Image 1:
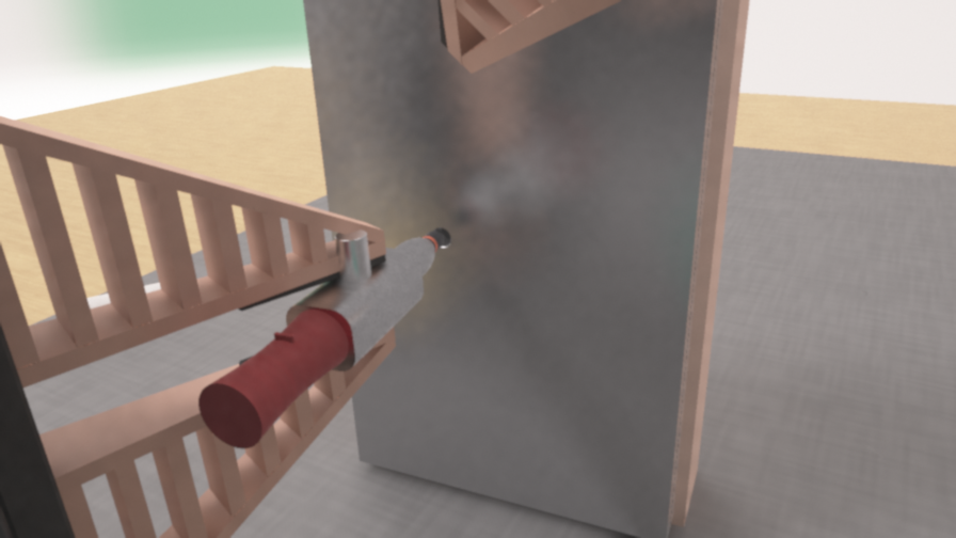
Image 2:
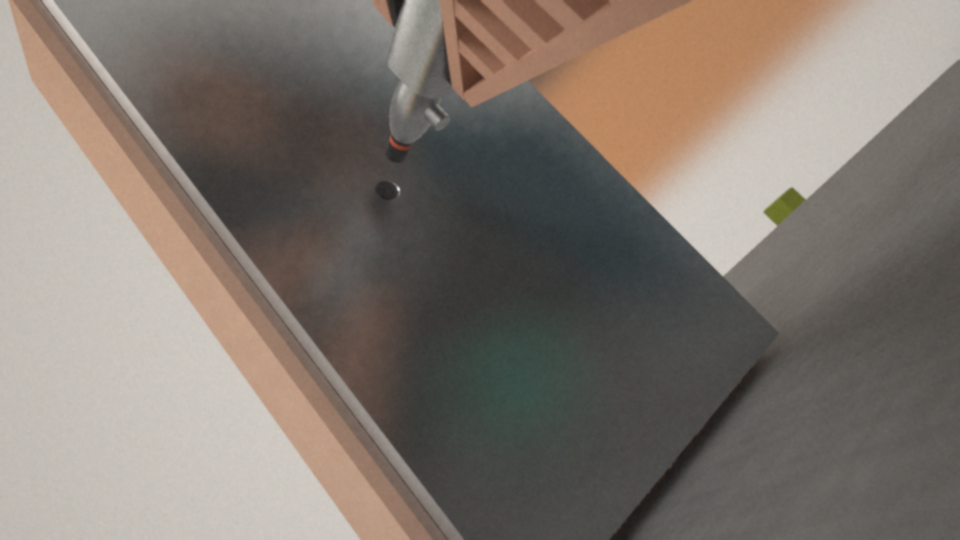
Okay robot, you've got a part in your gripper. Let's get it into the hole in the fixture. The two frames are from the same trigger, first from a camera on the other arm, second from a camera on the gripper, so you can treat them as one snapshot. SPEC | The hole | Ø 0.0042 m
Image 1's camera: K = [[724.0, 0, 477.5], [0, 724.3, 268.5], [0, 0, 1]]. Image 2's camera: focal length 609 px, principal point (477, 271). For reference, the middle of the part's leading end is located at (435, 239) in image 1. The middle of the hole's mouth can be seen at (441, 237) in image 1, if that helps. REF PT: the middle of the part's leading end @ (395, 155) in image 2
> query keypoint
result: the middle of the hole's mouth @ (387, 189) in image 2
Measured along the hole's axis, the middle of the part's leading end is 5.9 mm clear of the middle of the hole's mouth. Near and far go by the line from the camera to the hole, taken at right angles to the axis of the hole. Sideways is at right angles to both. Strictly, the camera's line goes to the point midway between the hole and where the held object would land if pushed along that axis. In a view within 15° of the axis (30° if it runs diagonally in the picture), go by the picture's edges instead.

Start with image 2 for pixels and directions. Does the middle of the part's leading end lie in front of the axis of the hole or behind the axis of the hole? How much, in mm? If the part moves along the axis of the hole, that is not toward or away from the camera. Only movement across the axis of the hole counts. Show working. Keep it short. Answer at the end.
Image 2: tip at (395, 155), hole at (387, 189)
Image 1: tip at (435, 239), hole at (441, 237)
Let g be the gap along the axis, d the offset away from image 2's camera, and s the offset to the right in image 2
s ≈ -0.6 mm
In image 2 it looks 5.9 mm out along the axis: 0.68 g + 0.74 d = 5.9
In image 1 it looks 1.1 mm out along the axis: 0.56 g - 0.83 d + 0.04 s = 1.1
Solving: g = 5.9 mm, d = 2.6 mm
=> 2.6 mm behind
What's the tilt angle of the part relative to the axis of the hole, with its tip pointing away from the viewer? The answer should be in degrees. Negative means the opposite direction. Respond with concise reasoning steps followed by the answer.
Tip at (395, 155)
20 mm back along its center line: (432, 58)
If it were straight, that would be at (428, 59)
The difference has a component of 2.6 px away from the viewer
At about 4.22 px/mm, that's 2.6 / 4.22 = 0.6 mm
Its back end leans asin(0.6 / 20) = 2° that way, so its tip points toward the viewer
=> -2
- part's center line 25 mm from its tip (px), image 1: (373, 293)
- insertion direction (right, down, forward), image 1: [0.40, -0.38, 0.83]
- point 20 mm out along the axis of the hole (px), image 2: (417, 103)
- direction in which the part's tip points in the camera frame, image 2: [-0.37, 0.55, 0.75]
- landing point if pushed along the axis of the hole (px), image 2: (387, 178)
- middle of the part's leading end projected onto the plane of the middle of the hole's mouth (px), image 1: (448, 229)
